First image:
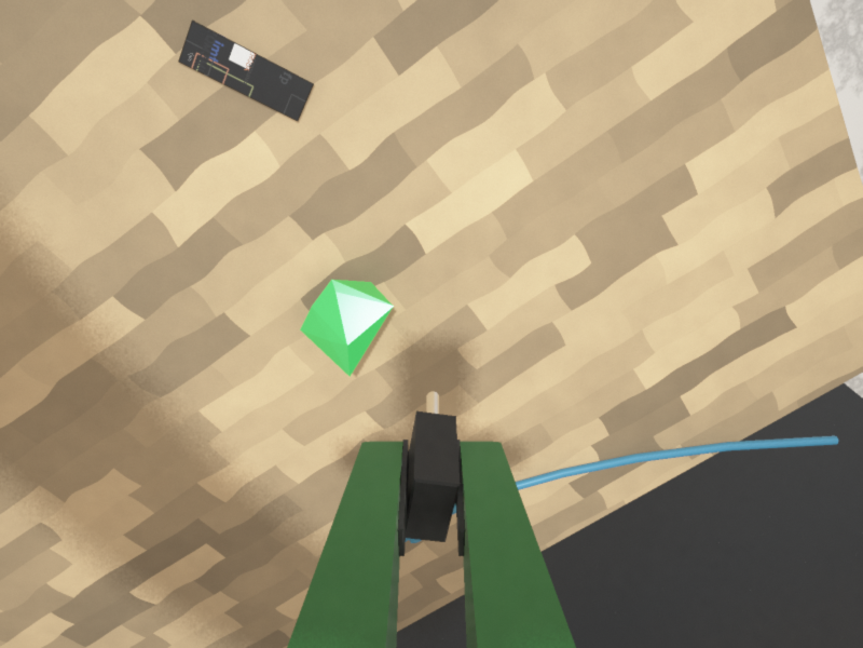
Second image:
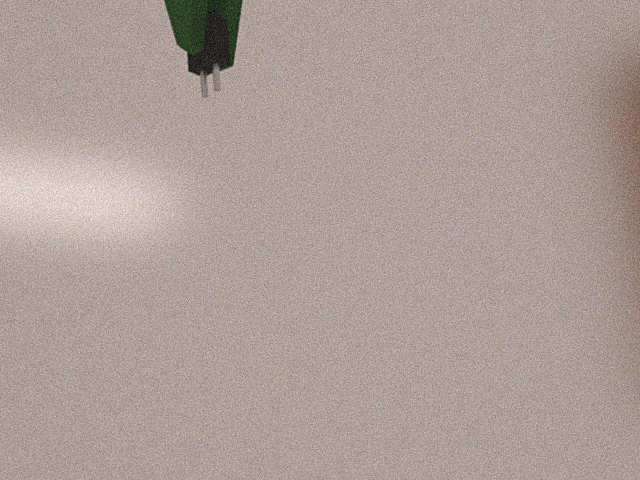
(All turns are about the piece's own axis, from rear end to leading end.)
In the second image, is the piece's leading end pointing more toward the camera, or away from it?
Toward

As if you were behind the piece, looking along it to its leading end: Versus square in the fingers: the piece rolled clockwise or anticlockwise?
Clockwise

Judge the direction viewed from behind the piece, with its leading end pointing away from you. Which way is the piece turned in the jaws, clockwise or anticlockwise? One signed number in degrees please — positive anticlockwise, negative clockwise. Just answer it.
-9

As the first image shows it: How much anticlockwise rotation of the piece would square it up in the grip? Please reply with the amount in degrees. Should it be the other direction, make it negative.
+9

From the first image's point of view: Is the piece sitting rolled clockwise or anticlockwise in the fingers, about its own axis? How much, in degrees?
Clockwise, 9°
